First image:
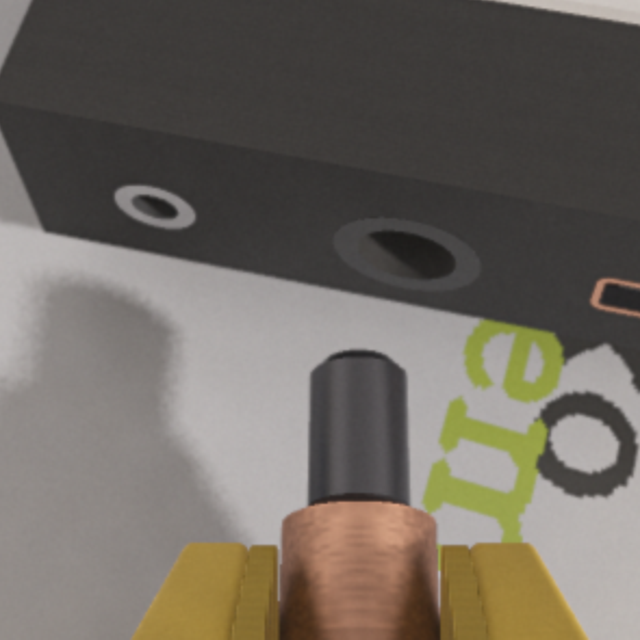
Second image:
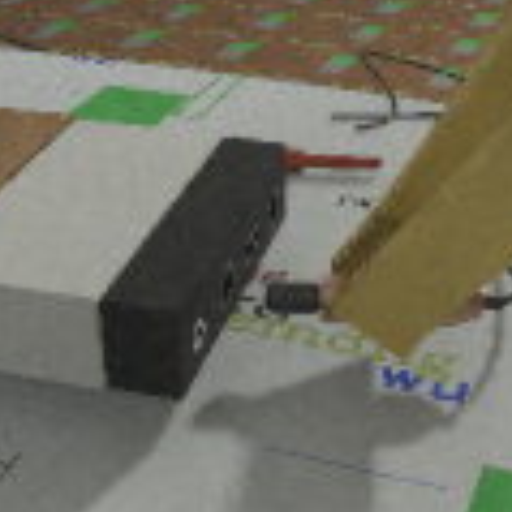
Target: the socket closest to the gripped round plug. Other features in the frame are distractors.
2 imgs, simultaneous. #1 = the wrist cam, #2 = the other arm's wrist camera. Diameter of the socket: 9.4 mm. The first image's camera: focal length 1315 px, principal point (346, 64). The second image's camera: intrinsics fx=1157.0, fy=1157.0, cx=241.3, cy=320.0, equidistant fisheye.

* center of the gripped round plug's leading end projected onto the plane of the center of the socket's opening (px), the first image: (383, 250)
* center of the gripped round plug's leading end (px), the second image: (265, 296)

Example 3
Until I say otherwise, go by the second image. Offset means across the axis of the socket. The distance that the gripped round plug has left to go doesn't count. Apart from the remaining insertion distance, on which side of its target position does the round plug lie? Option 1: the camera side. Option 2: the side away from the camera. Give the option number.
1
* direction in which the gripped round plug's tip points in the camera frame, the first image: [0.00, -0.82, 0.58]
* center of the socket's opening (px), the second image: (226, 286)
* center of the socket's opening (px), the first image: (406, 255)
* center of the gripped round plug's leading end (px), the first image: (358, 362)
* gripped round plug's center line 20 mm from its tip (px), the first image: (359, 601)
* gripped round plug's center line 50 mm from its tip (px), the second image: (459, 301)
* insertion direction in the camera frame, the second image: [-0.96, -0.15, 0.23]

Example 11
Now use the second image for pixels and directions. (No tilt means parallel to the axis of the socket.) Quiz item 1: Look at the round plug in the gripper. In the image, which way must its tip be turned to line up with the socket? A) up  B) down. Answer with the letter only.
A

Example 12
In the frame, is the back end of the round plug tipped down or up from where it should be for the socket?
up
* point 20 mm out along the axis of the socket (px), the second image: (301, 297)
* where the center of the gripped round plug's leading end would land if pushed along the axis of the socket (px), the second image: (224, 290)
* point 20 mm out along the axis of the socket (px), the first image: (361, 465)
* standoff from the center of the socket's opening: 11 mm

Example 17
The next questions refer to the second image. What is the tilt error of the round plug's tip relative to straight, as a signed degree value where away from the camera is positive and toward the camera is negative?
-10°

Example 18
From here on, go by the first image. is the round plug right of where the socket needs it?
no

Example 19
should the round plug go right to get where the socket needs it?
yes
